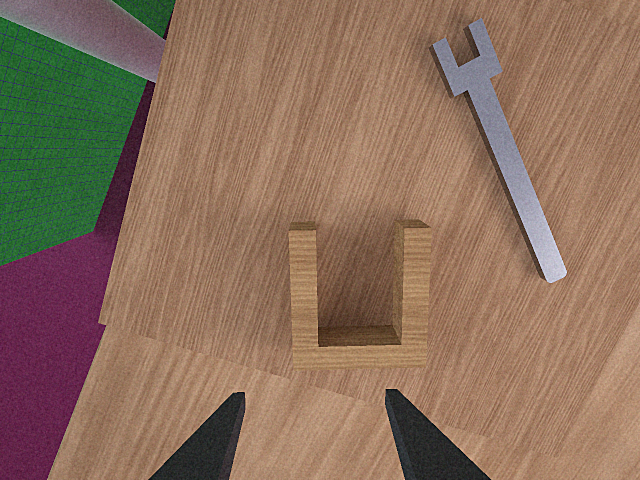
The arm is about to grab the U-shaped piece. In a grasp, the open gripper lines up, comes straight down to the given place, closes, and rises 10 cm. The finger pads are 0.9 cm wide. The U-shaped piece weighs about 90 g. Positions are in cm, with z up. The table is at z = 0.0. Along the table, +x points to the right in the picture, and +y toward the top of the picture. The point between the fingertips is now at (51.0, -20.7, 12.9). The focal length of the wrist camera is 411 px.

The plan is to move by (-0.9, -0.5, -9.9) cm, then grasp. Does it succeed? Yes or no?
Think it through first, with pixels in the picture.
Open fingertips: (255, 321) and (347, 319)
Their height above the table: 3.0 cm
Way in: clear.
The fingers overlap it by 0.3 cm from their tips.
Width at the pads: 1.7 cm
Once gripped, the pads press on it head-on.
Weight: about 90 g
Center of mass: (357, 305), 3.7 cm horizontally from the middle of where it's gripped
The pads can hold that.
Answer: Yes

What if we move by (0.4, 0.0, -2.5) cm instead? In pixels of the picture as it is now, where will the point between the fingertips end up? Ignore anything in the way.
(322, 369)

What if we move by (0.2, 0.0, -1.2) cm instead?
(320, 382)
